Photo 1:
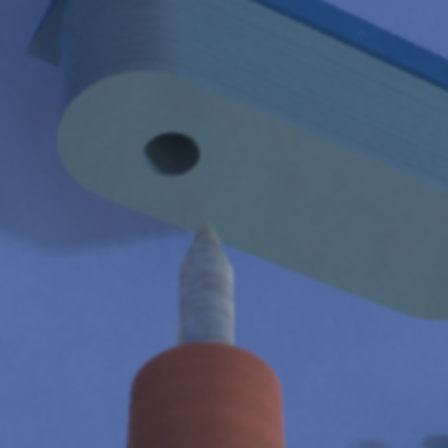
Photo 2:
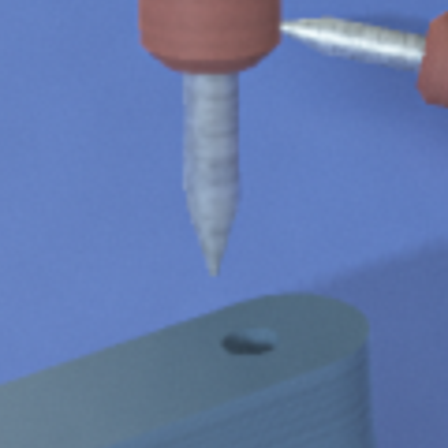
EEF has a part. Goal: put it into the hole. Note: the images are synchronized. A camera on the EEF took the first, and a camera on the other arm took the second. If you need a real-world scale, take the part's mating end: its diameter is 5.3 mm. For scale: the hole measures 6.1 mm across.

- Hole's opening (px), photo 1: (171, 154)
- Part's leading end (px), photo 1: (205, 222)
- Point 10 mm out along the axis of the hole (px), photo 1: (175, 218)
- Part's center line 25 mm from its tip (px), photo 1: (205, 404)
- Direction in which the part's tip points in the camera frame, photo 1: [0.00, -0.57, 0.83]
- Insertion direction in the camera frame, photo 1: [-0.06, -0.61, 0.79]
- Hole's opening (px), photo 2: (251, 341)
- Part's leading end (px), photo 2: (214, 274)
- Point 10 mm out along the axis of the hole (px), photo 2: (243, 253)
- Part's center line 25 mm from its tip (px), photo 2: (210, 29)
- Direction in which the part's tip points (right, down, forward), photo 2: [0.02, 0.88, 0.47]
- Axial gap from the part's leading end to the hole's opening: 8.8 mm
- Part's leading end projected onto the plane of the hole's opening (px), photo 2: (222, 352)
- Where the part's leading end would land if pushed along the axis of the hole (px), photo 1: (201, 165)

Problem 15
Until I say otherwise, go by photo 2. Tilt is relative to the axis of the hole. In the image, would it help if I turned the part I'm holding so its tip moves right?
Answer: Yes

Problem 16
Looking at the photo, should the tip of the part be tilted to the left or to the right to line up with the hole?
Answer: To the right.

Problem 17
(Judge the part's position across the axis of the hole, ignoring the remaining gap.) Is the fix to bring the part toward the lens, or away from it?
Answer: Away from the lens, 1.8 mm.

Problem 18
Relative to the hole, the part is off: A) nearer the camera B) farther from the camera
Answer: A

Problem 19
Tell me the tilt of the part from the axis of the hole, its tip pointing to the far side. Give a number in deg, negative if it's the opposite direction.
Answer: -1

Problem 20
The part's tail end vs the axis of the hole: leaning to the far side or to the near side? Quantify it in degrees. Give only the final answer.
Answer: Far side, 1°
